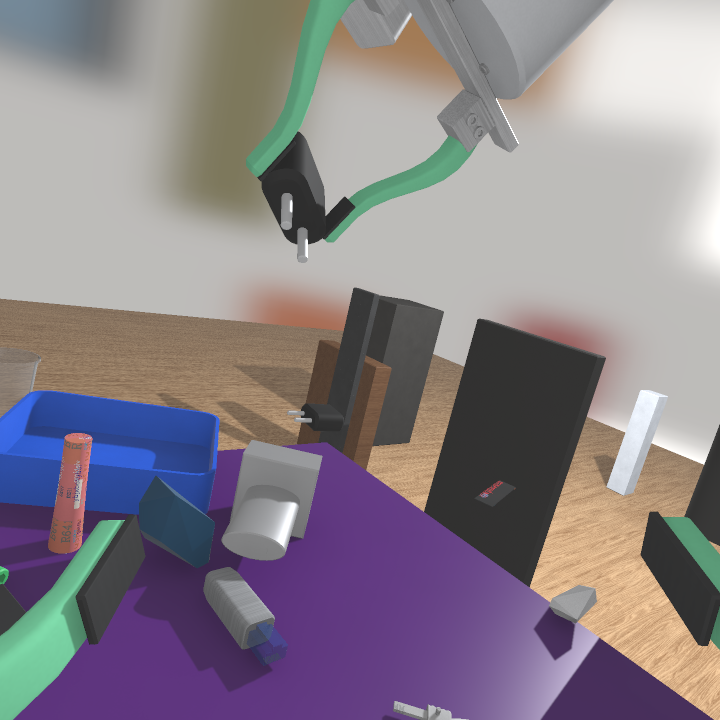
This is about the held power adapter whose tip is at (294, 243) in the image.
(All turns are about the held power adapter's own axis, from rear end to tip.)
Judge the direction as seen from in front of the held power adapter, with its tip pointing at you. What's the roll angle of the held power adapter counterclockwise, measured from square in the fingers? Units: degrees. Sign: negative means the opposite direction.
-20
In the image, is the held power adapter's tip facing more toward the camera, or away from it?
Toward
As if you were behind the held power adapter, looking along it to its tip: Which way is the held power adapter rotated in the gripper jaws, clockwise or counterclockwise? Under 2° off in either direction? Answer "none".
Counterclockwise
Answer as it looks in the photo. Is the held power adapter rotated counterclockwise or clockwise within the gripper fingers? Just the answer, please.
Clockwise
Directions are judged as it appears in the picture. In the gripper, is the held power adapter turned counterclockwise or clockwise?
Clockwise
